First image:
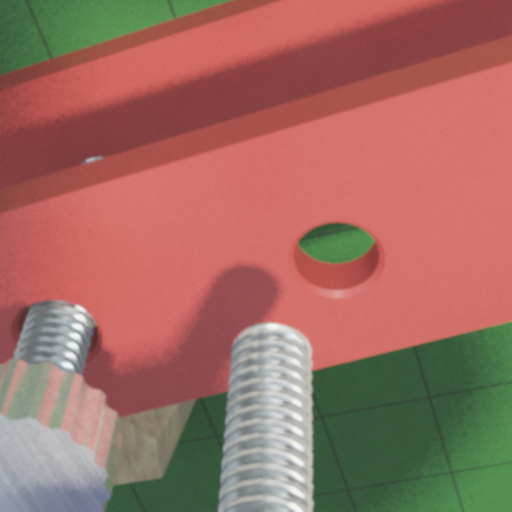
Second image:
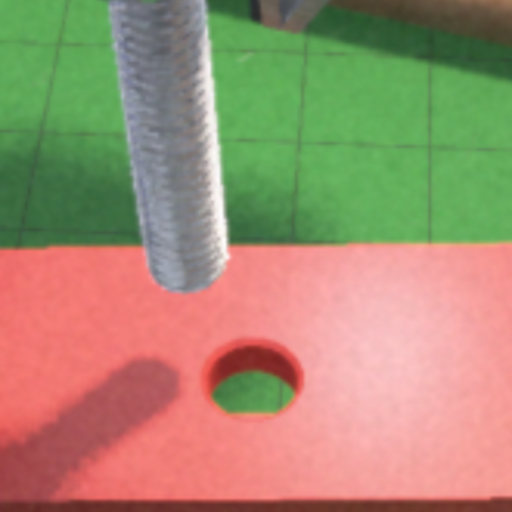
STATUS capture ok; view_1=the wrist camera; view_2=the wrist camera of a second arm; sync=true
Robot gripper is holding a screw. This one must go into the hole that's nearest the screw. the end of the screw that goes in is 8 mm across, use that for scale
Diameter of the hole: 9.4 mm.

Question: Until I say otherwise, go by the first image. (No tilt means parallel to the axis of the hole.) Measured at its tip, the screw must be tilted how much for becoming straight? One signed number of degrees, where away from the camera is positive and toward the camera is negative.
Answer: +3°
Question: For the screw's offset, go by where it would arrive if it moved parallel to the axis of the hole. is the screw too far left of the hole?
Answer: yes
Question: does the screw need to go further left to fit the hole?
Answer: no
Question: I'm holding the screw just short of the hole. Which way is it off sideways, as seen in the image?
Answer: Left.
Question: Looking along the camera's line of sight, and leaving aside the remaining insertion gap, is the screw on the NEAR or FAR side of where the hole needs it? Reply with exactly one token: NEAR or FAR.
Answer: NEAR
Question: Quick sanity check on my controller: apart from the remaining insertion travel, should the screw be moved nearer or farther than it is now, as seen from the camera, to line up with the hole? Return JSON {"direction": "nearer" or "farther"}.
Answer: {"direction": "farther"}
